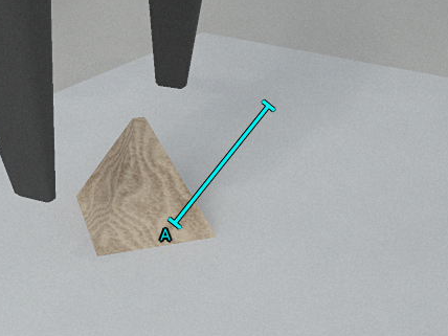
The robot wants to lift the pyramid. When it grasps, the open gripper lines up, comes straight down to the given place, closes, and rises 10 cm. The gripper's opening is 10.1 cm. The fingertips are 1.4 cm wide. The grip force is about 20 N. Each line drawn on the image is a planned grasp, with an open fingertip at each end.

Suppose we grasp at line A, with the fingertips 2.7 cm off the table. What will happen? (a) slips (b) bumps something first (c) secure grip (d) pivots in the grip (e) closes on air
e
